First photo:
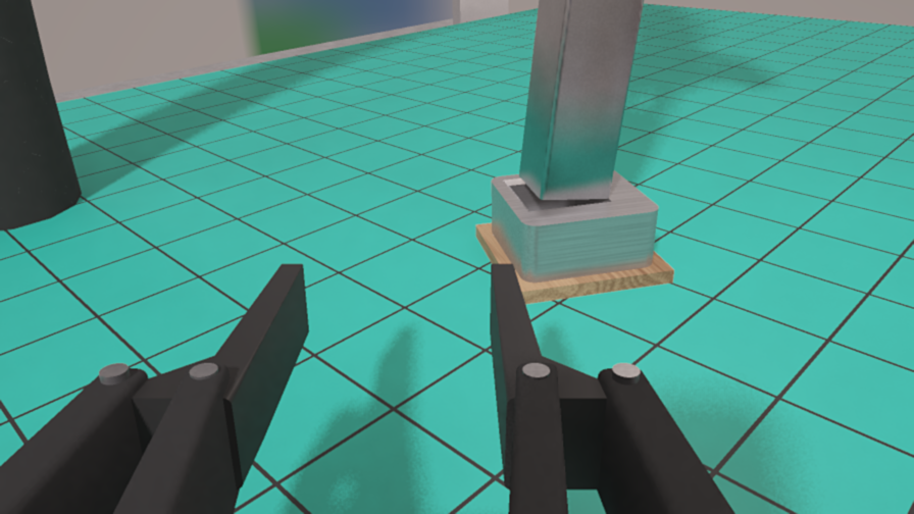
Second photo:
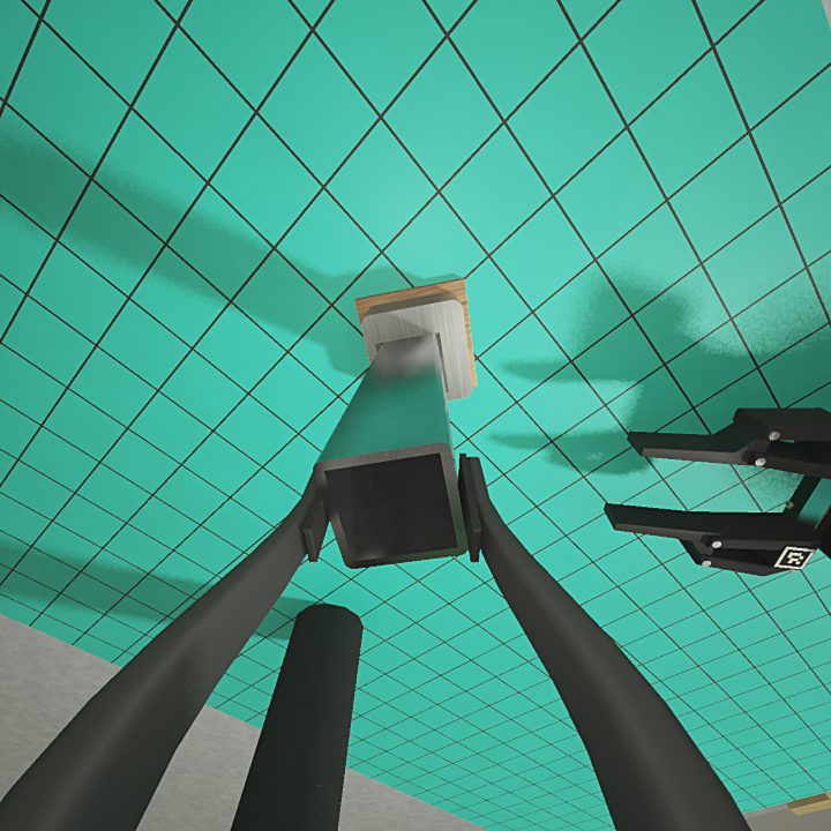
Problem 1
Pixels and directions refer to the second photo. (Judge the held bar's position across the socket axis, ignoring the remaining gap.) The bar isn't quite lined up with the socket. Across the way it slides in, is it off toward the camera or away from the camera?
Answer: toward
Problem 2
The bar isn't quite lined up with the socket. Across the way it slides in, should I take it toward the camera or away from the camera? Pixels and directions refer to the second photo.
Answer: away
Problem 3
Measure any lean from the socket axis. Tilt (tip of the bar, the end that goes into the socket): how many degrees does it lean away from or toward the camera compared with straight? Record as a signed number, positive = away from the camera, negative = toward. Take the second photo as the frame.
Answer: 6°
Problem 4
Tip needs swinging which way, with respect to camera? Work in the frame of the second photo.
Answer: Toward the camera.
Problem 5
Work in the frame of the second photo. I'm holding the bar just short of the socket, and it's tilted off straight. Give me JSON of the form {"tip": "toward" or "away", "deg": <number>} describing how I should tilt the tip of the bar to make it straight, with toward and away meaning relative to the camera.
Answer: {"tip": "toward", "deg": 6}
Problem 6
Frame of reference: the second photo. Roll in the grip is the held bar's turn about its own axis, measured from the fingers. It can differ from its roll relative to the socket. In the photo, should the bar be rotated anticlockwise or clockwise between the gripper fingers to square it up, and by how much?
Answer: It should be rotated 10° clockwise between the fingers.
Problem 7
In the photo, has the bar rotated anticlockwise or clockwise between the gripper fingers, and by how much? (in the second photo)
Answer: It has rotated 10° anticlockwise between the fingers.
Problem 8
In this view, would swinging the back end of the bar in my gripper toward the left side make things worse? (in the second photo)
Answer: Yes
